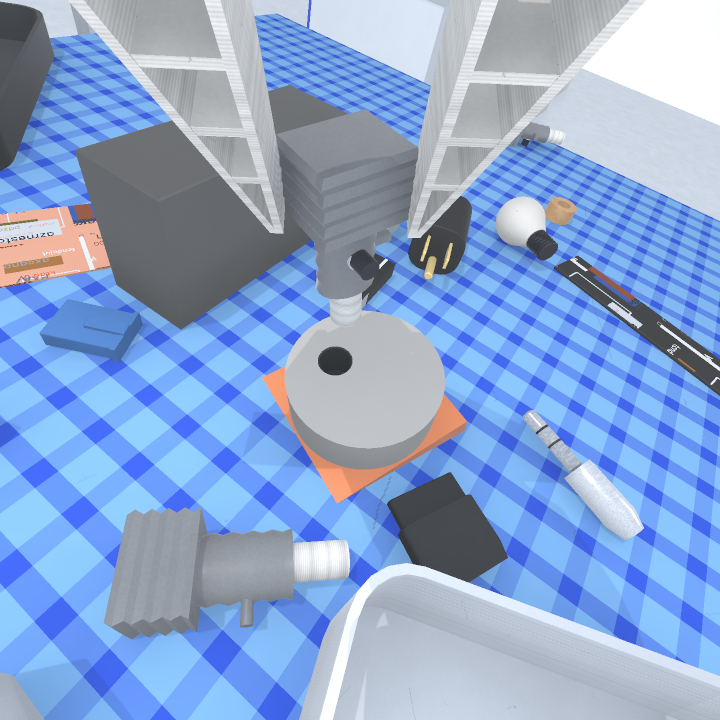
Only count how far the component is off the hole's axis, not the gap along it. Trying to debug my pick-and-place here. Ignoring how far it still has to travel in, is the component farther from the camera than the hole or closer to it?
Farther

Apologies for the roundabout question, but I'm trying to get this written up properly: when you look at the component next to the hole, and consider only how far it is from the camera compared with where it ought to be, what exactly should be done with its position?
Move it closer to the camera

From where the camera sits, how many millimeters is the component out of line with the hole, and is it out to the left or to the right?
3.7 mm, to the right

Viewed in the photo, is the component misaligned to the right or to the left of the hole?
Right

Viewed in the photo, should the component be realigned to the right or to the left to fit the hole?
Left

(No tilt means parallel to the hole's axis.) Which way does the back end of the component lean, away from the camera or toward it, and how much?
Away from the camera, 2 degrees.
